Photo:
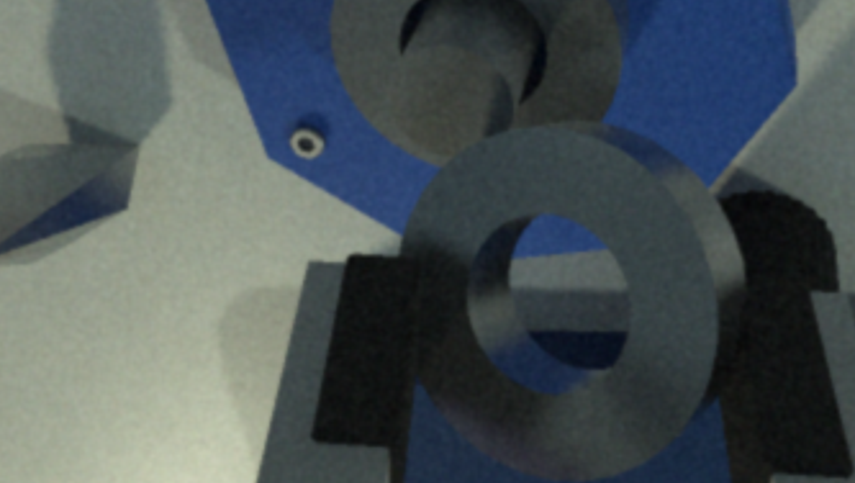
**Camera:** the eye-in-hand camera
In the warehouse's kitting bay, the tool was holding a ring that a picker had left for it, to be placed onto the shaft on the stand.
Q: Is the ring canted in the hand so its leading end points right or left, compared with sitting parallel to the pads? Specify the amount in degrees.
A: right, 27°
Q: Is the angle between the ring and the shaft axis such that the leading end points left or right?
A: right
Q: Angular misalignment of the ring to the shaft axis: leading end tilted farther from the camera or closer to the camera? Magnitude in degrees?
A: farther, 21°
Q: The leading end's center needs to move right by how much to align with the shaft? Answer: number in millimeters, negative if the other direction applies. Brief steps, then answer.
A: Leading end at [585, 285], shaft at [450, 103]
Gap along the axis ≈ 9.9 mm
Pushed straight on, it lands at [595, 230]
Its miss has a component of 176.0 px right
Scale that way ≈ 9.03 px/mm
Offset = 176.0 / 9.03 = 19.5 mm
Answer: -19.5
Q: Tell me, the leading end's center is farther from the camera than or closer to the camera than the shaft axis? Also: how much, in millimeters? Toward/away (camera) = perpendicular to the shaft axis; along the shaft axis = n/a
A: farther, 10.7 mm
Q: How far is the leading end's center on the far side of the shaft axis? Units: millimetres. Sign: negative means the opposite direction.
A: +10.7
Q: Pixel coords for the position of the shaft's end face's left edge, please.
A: [389, 84]
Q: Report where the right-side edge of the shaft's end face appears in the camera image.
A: [511, 121]
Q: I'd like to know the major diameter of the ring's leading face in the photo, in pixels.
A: 337 px
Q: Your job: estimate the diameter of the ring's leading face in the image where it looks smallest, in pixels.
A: 297 px
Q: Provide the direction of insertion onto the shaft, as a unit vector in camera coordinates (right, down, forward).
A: [0.21, -0.47, 0.86]
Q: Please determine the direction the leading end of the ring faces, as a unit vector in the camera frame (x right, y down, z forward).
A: [0.48, -0.02, 0.88]
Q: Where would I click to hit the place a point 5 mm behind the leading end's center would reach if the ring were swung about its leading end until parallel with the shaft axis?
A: [579, 316]
